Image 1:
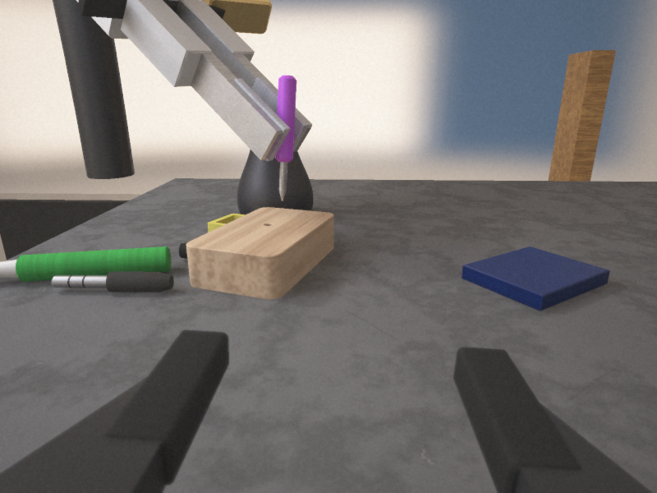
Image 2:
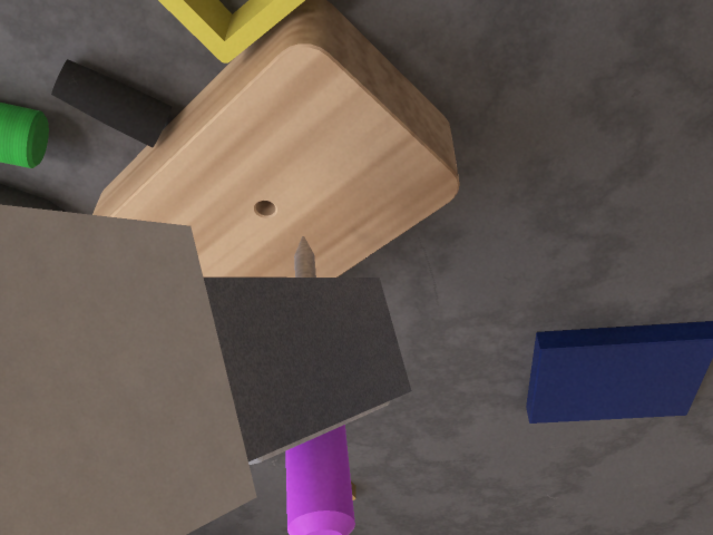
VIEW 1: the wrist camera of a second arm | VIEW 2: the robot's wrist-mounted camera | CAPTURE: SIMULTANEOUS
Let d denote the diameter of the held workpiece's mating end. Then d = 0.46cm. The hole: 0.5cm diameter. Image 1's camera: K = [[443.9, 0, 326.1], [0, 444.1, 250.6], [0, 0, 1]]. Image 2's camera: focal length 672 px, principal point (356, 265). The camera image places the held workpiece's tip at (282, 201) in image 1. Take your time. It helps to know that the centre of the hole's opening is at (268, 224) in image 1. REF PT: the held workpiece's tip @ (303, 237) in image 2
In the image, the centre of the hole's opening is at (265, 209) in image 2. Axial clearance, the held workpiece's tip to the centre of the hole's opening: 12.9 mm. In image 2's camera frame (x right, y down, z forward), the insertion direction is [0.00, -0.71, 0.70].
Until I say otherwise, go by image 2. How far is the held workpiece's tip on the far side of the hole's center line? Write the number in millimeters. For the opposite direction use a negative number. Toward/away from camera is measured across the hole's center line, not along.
-4
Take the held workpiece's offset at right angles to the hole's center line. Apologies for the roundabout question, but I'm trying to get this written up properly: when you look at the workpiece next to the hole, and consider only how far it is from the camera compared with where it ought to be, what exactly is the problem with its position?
It's too close to the camera
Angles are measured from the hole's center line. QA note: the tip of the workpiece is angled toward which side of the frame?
Left
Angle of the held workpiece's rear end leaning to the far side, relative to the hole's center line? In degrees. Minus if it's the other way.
-3.7
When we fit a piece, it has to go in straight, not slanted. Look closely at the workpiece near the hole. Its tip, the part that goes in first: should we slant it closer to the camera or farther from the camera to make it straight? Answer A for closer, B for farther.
A
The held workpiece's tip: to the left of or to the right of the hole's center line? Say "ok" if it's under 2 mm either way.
Right
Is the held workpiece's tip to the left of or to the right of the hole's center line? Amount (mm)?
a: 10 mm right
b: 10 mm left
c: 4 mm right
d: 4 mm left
a
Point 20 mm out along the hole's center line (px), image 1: (267, 192)
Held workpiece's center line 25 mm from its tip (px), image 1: (284, 159)
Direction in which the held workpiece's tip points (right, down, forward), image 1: [-0.07, 0.97, 0.24]
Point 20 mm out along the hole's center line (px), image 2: (257, 266)
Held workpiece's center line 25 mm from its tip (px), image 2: (308, 315)
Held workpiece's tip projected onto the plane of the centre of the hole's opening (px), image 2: (306, 201)
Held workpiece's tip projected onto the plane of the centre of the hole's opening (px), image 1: (282, 221)
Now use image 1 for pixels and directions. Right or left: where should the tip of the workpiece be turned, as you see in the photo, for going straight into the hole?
right
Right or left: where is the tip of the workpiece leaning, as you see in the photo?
left
